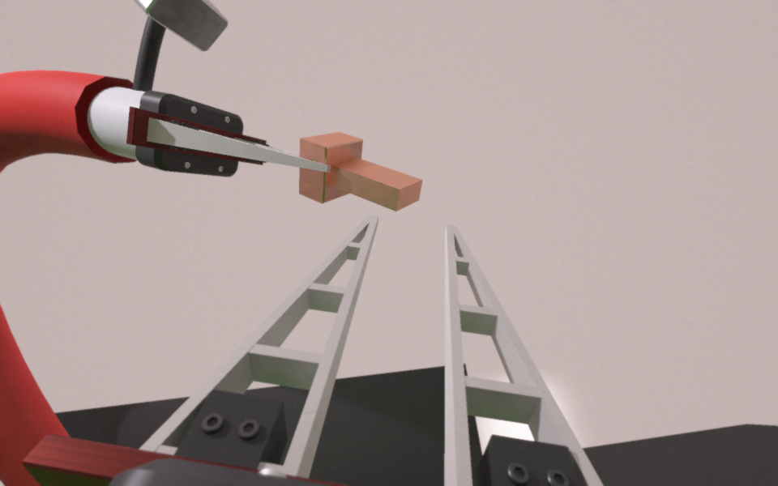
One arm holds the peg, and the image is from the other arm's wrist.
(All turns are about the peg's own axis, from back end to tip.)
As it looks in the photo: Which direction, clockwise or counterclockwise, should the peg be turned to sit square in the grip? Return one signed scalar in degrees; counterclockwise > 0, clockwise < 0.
-19
